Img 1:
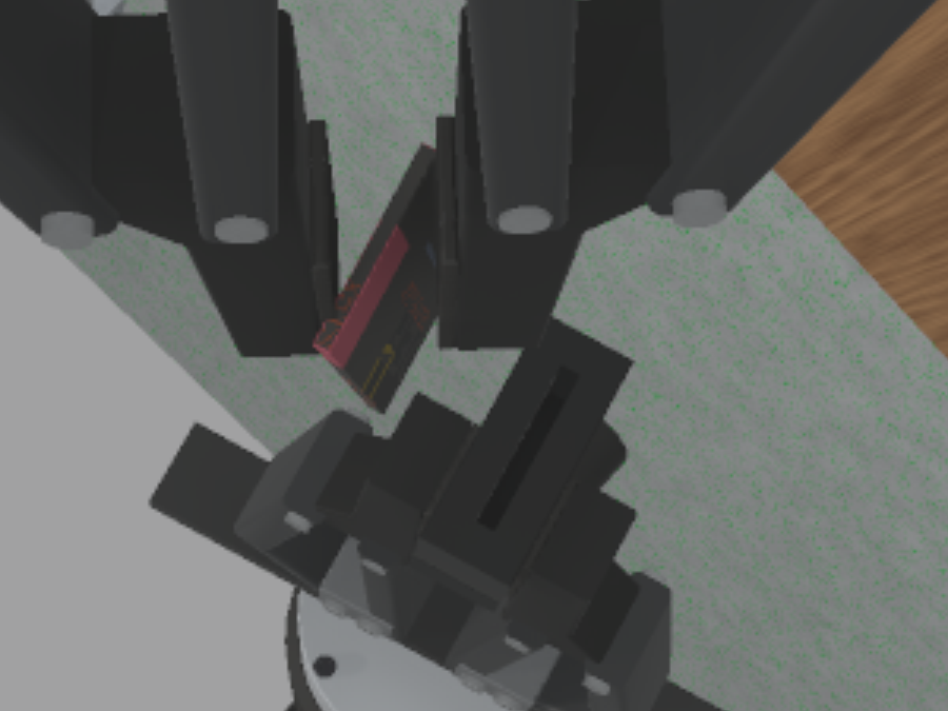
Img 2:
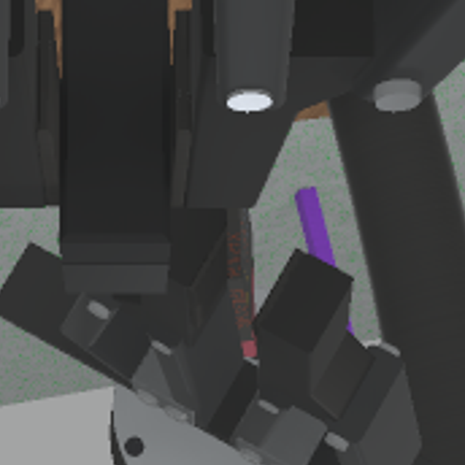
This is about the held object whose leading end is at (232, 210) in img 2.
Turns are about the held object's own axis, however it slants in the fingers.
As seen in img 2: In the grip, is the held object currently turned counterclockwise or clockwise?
Counterclockwise

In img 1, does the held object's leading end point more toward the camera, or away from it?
Away

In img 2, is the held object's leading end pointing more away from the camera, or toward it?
Toward
